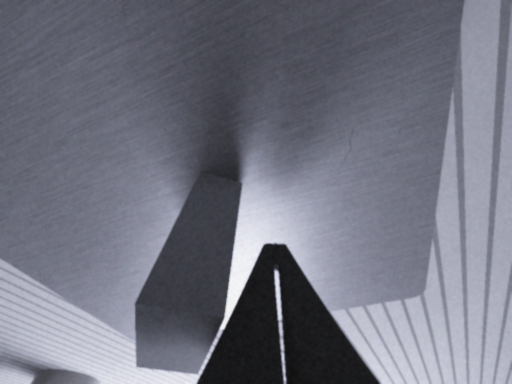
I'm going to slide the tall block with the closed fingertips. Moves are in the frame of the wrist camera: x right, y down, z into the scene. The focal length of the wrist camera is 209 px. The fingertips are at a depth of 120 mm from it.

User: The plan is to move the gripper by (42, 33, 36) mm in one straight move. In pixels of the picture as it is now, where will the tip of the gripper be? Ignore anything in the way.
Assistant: (326, 277)

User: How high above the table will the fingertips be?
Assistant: 9 mm

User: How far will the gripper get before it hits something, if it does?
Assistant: All the way

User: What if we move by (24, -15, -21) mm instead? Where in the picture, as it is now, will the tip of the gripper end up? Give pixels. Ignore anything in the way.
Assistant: (328, 225)

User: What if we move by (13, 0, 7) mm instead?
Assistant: (295, 243)

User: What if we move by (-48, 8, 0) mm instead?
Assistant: (190, 260)

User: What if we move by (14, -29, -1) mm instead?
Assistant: (298, 196)

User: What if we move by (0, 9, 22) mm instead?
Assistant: (271, 251)

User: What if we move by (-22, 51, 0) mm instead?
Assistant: (236, 335)
